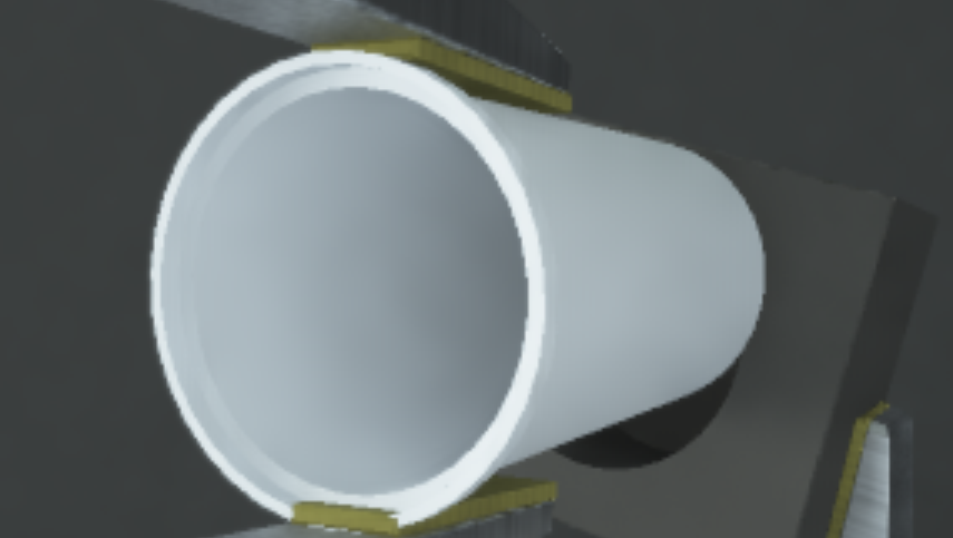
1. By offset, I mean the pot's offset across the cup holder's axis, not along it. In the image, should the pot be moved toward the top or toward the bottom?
Bottom
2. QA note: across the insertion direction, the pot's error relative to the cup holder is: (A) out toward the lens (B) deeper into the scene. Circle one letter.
A
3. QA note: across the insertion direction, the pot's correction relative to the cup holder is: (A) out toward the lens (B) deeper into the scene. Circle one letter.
B
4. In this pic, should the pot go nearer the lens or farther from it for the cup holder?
Farther
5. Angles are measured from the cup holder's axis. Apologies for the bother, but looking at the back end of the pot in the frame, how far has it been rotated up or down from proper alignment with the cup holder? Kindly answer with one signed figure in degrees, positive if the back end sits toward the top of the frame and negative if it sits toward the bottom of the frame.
-4°
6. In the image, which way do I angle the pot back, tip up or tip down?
Tip down
